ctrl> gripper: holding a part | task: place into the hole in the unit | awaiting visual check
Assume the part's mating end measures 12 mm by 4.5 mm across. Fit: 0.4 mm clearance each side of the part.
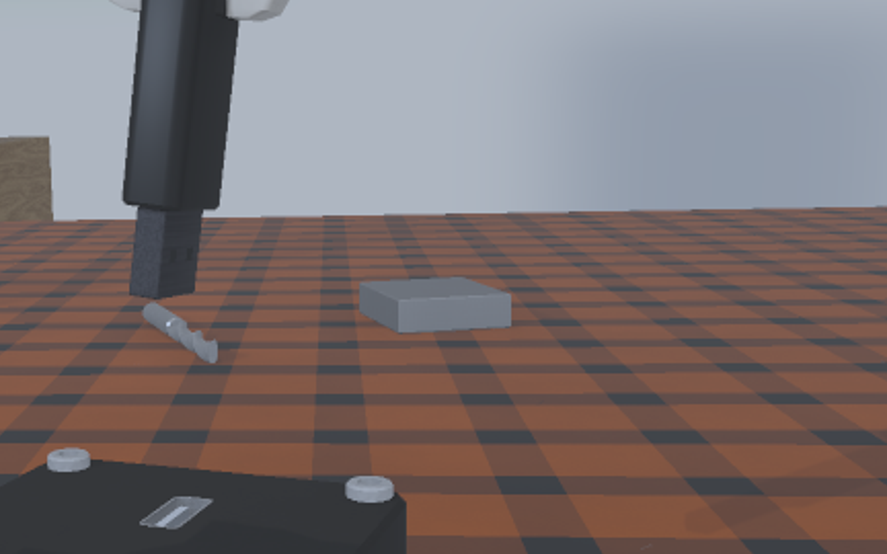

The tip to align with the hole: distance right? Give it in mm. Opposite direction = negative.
1.1
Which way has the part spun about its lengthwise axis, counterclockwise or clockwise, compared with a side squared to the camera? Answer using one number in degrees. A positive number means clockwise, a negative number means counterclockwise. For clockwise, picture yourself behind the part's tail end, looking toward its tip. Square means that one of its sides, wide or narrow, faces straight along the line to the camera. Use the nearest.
25
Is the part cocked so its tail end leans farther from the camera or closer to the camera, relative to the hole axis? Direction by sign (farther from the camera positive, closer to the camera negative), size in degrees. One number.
1
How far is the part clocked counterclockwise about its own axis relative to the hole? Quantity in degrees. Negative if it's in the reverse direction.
-1
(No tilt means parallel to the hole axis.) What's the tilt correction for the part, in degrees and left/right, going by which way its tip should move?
8° right
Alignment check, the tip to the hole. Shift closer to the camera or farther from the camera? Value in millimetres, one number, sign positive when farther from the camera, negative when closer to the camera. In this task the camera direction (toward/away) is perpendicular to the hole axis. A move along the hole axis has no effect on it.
-1.0
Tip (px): (162, 294)
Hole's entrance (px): (176, 511)
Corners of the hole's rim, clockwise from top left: (140, 523), (177, 496), (211, 500), (175, 527)
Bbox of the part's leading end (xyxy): [127, 288, 195, 300]
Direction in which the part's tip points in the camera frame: [-0.10, 0.98, 0.16]
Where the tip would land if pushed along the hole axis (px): (168, 509)
